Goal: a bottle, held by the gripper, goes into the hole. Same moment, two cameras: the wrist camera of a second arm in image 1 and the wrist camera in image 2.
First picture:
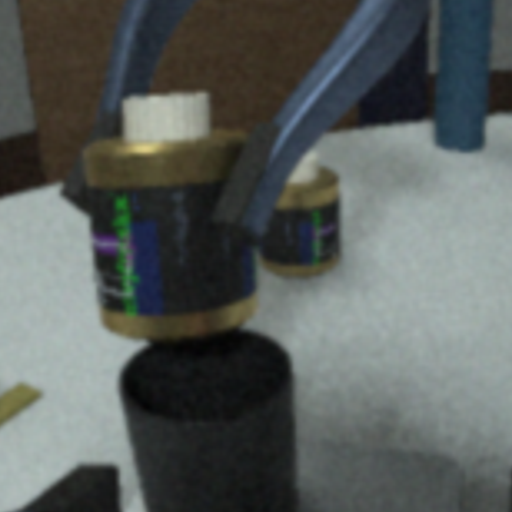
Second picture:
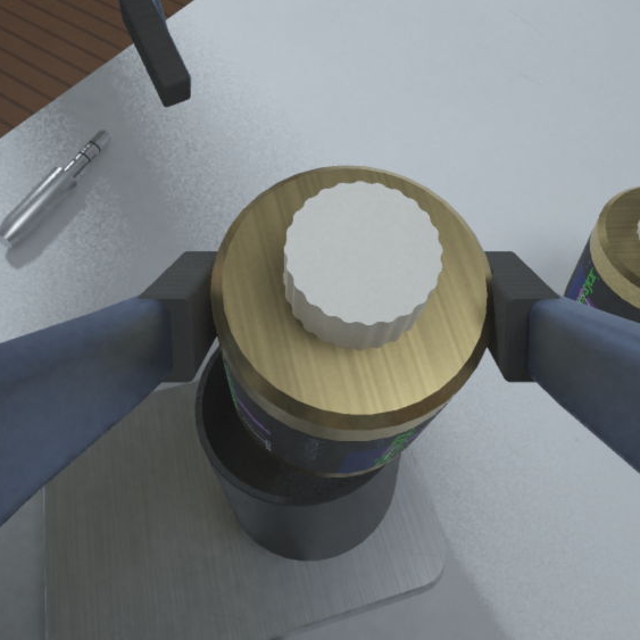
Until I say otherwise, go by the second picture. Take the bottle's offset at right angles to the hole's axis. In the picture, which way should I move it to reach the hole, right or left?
left
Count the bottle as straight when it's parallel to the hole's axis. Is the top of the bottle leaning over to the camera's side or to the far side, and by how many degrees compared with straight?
To the camera's side, 11 degrees.
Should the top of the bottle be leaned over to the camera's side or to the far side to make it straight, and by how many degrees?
To the far side, 11 degrees.
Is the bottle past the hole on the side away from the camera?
No
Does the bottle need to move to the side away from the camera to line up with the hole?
Yes
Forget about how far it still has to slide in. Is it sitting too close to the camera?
Yes
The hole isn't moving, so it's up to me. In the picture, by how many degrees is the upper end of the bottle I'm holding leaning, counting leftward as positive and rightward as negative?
-4°
